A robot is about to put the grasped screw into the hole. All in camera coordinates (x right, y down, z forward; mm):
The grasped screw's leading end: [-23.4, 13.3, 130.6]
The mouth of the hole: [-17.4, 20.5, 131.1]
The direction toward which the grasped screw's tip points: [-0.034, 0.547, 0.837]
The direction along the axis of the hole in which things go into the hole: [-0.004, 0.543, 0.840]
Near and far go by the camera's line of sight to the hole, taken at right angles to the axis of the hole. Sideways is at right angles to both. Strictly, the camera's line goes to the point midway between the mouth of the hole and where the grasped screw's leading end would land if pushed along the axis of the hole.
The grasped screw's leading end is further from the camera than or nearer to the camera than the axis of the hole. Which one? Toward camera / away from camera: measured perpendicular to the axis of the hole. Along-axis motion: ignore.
Further

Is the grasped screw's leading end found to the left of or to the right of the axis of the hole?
Left

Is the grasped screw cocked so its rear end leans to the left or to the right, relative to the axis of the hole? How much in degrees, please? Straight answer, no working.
1.7° right
